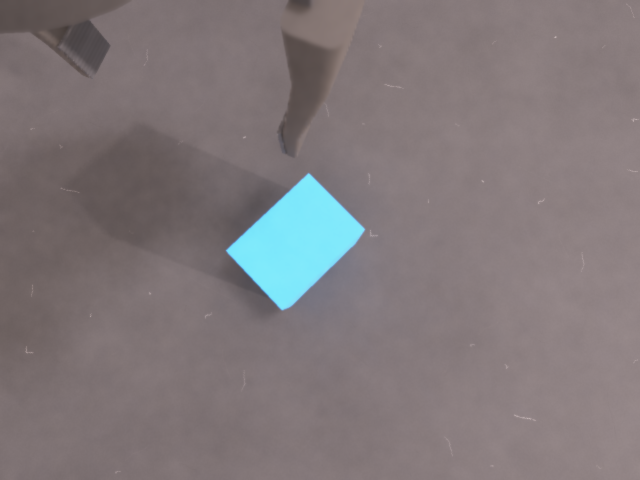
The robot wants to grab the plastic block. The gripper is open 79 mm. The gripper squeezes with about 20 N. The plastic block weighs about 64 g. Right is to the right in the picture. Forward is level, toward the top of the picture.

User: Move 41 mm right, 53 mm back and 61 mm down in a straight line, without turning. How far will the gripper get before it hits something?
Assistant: About 33 mm
